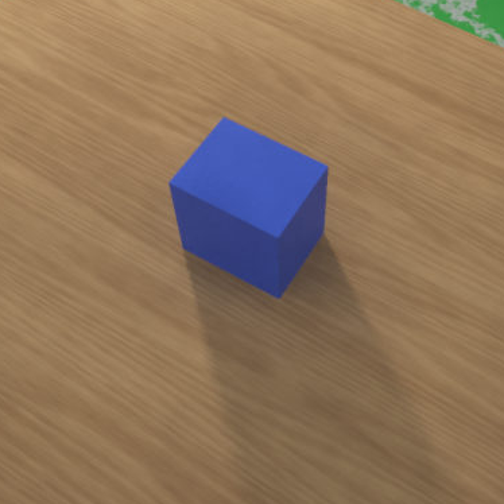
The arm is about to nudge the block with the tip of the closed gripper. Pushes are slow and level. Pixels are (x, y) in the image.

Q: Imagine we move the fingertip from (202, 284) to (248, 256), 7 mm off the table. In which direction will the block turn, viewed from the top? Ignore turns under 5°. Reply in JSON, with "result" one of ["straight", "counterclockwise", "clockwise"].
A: {"result": "counterclockwise"}

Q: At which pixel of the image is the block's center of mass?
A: (251, 209)

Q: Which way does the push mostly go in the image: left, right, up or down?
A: right
